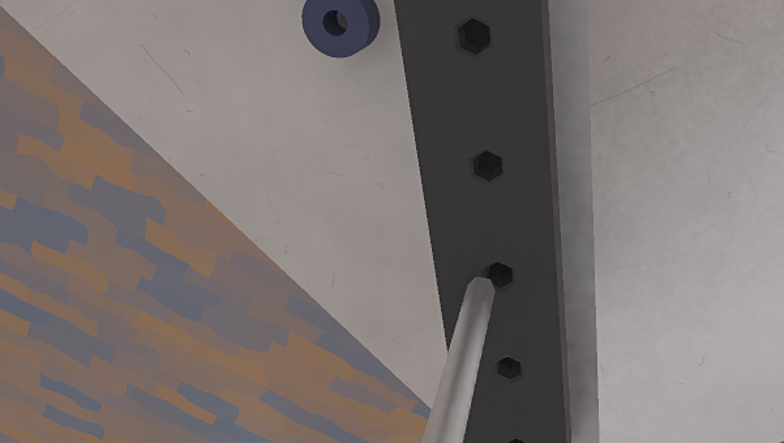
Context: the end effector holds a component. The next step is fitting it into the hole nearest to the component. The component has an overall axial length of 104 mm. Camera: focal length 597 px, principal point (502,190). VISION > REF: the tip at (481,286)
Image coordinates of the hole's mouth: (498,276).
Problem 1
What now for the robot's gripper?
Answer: Roll the component 14 deg clockwise, as seen from its rear end. Move the component 3.7 mm to the right and 2.3 mm toward the viewer. Then slide it straight in.
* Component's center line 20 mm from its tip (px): (469,336)
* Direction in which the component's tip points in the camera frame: [0.11, -0.41, 0.91]
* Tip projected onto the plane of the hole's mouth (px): (483,281)
